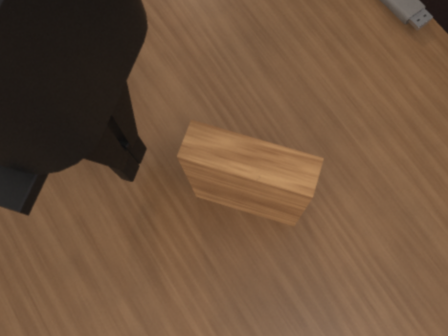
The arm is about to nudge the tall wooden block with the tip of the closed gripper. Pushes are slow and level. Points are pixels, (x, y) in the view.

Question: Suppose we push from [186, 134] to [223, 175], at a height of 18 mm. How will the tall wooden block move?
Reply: It slides, and turns counterclockwise by about 10° (seen from above).
